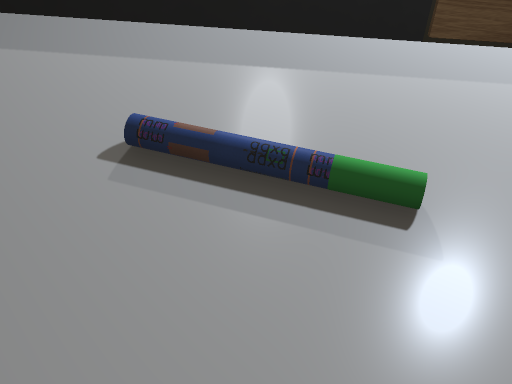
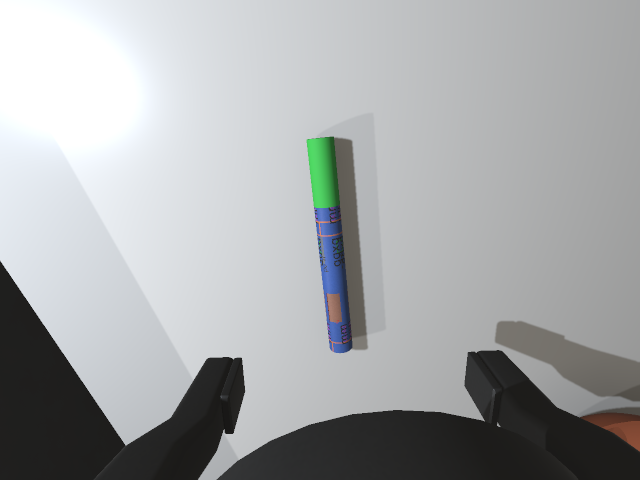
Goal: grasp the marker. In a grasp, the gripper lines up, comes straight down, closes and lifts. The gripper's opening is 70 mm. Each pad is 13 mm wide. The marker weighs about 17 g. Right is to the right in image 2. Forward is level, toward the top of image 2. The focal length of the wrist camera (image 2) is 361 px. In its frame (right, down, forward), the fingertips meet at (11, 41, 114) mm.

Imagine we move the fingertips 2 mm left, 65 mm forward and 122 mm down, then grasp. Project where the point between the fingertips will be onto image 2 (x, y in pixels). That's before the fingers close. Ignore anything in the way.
(333, 145)

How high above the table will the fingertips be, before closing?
8 mm

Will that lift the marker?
Yes.

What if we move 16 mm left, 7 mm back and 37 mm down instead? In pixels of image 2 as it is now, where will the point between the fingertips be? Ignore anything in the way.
(307, 329)

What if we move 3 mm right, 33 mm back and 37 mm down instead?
(351, 381)

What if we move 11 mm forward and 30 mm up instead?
(369, 414)

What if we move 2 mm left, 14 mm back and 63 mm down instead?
(337, 315)

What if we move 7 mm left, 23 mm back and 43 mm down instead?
(328, 354)

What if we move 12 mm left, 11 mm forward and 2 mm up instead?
(317, 343)

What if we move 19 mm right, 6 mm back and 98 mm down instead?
(369, 272)
